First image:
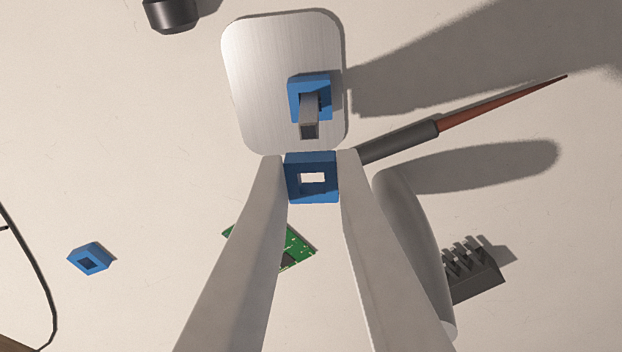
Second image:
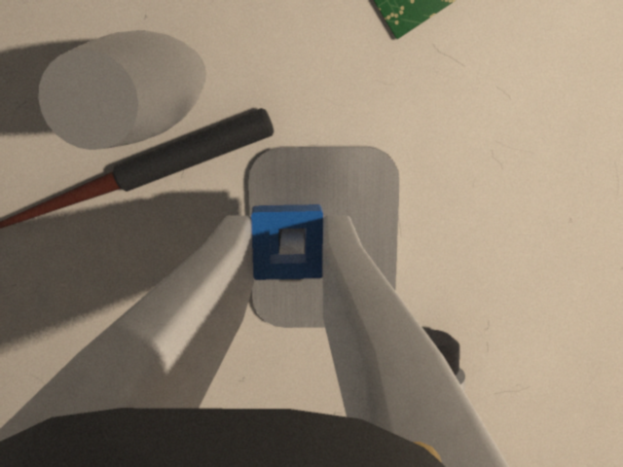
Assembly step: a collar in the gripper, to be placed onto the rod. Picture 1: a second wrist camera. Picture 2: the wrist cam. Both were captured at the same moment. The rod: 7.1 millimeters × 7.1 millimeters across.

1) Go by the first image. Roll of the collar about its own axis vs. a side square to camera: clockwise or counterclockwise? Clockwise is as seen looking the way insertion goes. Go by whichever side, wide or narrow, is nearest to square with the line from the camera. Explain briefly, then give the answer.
Across its leading end, its midline runs from (288, 172) to (337, 170)
Square to the camera, that would run from (288, 169) to (337, 174)
So it's rolled about 11° counterclockwise
So: counterclockwise
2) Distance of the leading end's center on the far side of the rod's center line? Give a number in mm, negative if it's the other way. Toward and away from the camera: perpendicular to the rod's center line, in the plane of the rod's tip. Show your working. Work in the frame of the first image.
The first image: leading end at (313, 171), rod at (308, 132)
The second image: leading end at (287, 237), rod at (290, 271)
Let g be the gap along the axis, d the offset away from the first image's camera, and s the offset to the right in the first image
s ≈ 2.3 mm
In the first image it looks 14.4 mm out along the axis: 0.47 g + 0.88 d - 0.02 s = 14.4
In the second image it looks -8.9 mm out along the axis: 0.35 g - 0.93 d - 0.05 s = -8.9
Solving: g = 7.7 mm, d = 12.3 mm
So: 12.3
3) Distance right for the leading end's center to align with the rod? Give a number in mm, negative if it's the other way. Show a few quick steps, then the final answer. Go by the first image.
Leading end at (313, 171), rod at (308, 132)
Gap along the axis ≈ 7.7 mm
Pushed straight on, it lands at (313, 160)
Its miss has a component of 5.9 px right
Scale that way ≈ 2.64 px/mm
Offset = 5.9 / 2.64 = 2.2 mm
So: -2.2
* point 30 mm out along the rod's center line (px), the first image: (305, 180)
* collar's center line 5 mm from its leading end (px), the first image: (312, 179)
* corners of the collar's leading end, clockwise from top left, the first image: (285, 152), (336, 149), (339, 190), (291, 192)
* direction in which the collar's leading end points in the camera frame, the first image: [0.08, -0.60, 0.80]
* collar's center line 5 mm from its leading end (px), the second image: (287, 243)
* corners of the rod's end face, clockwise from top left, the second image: (281, 262), (300, 261), (300, 280), (281, 280)
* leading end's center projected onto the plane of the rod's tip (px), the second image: (288, 229)
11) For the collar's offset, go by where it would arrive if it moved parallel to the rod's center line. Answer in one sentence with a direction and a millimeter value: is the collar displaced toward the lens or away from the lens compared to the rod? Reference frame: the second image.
It is displaced 12.3 mm toward the lens.
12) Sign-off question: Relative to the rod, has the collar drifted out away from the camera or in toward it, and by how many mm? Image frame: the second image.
In toward the camera, 12.3 mm
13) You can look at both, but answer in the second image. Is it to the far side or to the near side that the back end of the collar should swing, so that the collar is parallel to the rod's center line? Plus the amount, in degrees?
far side, 1°
